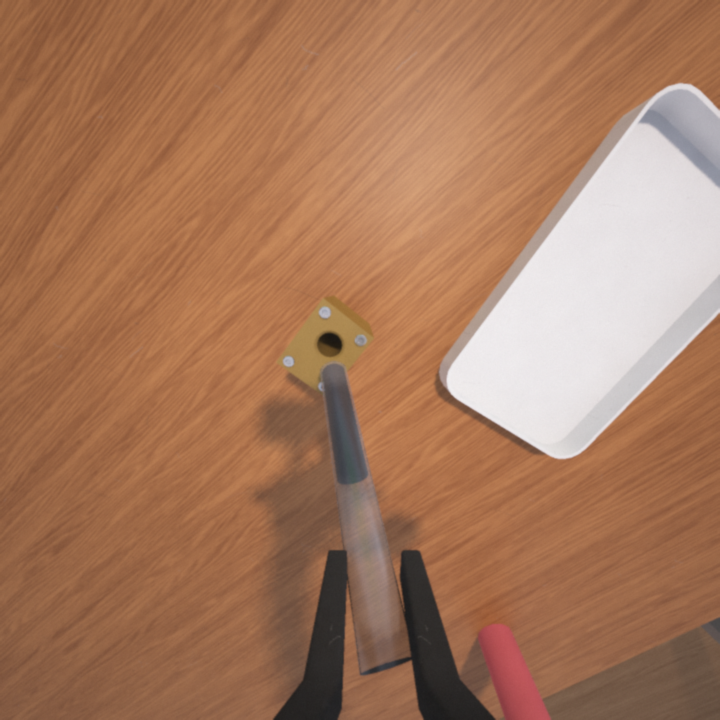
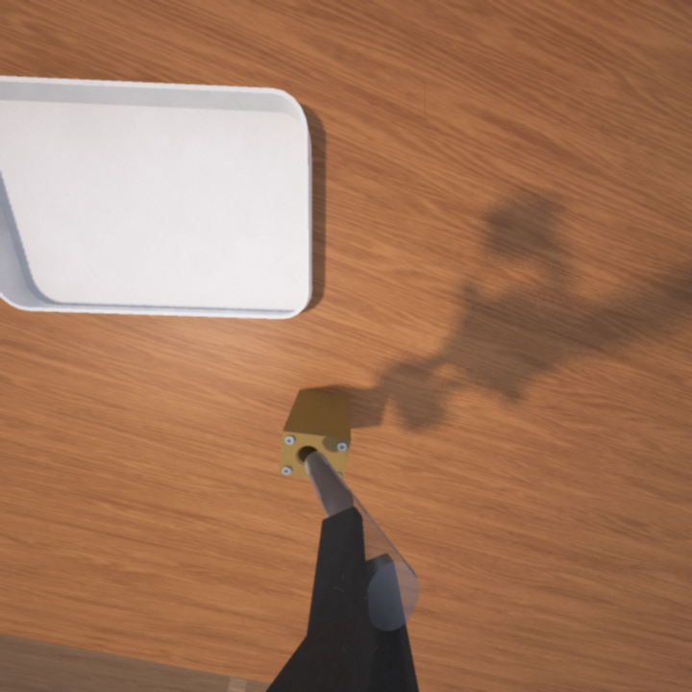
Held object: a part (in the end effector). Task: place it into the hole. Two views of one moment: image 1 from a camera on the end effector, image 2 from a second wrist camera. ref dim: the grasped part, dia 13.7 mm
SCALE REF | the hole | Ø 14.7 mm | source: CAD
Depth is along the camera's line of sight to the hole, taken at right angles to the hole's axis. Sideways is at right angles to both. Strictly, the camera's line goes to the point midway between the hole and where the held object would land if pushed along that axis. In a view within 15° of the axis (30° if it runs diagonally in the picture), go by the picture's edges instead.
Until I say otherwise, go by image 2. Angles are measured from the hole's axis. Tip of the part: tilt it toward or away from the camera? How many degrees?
Toward, 27°

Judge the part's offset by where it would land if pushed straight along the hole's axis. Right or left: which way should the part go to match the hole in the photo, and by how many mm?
Left, 5.3 mm

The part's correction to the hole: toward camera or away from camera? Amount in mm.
Away from camera, 8.8 mm.

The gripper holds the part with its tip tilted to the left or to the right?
The tip is tilted to the left.

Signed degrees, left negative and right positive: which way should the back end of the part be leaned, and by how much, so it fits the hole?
-12°
